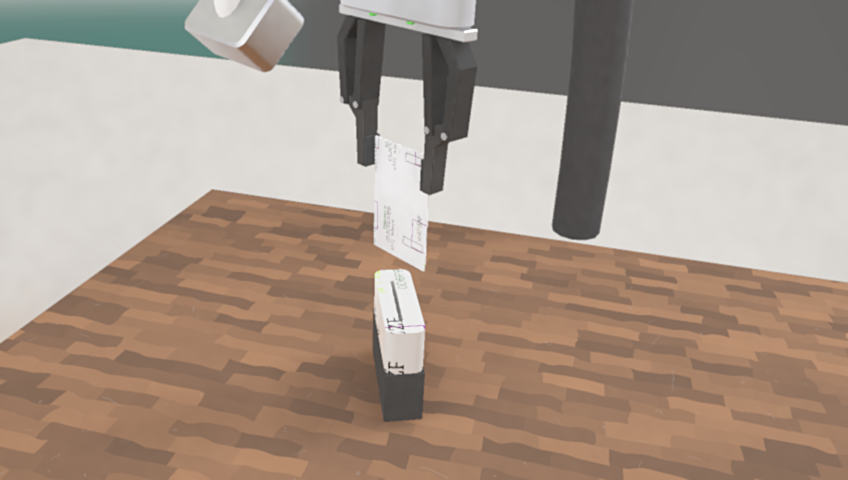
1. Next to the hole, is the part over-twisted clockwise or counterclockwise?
counterclockwise
